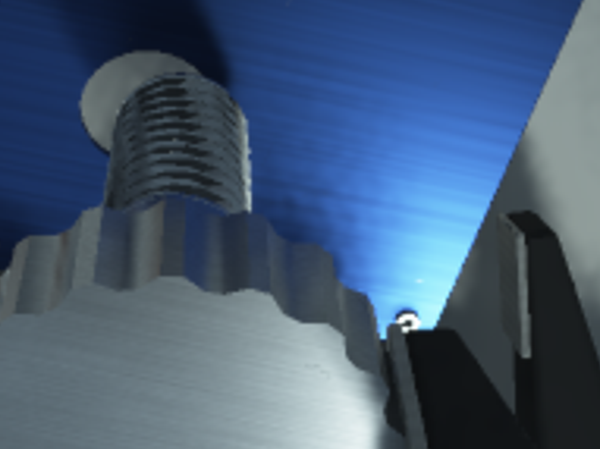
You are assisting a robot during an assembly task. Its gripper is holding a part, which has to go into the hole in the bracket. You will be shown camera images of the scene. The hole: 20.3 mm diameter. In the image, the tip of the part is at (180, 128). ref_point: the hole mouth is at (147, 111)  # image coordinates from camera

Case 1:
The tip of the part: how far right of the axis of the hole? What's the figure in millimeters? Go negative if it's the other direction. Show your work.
Tip at (180, 128), hole at (147, 111)
Gap along the axis ≈ 4.5 mm
Pushed straight in, it lands at (179, 113)
Its miss has a component of 32.5 px right
Scale that way ≈ 6.63 px/mm
Offset = 32.5 / 6.63 = 4.9 mm
Answer: 4.9

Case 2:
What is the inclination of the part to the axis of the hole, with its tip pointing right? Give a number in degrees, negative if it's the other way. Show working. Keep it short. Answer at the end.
Tip at (180, 128)
50 mm back along its center line: (171, 345)
If it were straight, that would be at (188, 354)
The difference has a component of 17.1 px left
At about 8.77 px/mm, that's 17.1 / 8.77 = 1.9 mm
Its rear end leans asin(1.9 / 50) = 2° that way, so its tip points right
Answer: 2
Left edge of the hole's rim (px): (80, 112)
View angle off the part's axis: 30°
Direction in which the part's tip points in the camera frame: [0.02, -0.50, 0.86]
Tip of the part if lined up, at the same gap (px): (147, 126)
